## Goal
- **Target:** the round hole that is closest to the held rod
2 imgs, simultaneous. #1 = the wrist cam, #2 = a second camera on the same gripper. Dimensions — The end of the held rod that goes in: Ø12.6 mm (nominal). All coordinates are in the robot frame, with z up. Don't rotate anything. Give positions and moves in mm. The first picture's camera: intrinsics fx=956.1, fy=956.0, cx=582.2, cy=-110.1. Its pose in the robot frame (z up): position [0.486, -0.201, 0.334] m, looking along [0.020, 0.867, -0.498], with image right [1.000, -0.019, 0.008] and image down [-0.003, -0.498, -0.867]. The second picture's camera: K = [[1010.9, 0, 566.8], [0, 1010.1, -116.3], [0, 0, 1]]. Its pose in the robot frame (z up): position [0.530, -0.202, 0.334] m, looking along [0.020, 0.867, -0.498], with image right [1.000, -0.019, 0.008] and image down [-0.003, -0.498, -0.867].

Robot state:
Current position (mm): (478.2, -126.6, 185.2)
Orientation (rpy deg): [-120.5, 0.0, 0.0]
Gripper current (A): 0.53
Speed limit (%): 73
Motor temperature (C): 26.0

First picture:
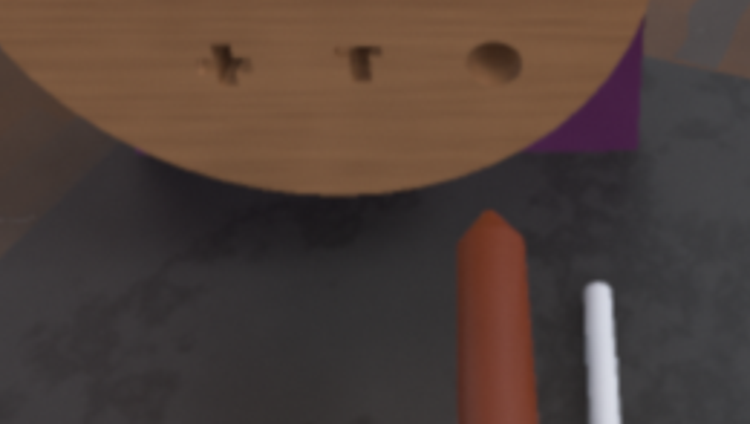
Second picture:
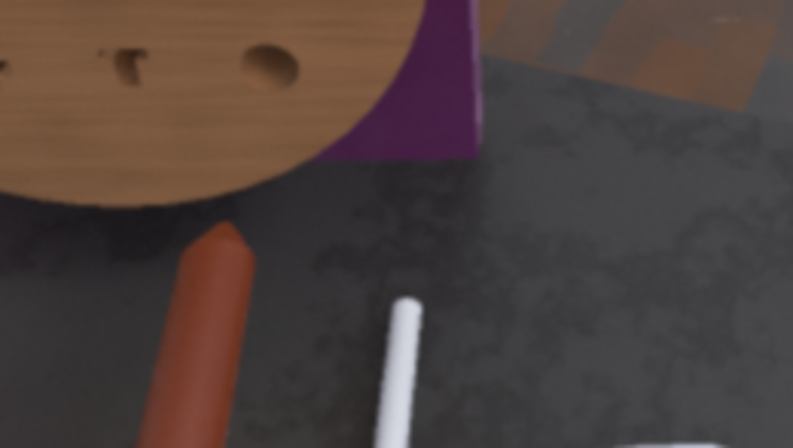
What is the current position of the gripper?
(478.2, -126.6, 185.2)
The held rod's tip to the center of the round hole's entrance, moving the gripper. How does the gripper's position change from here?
(-1.4, 41.4, 2.6)
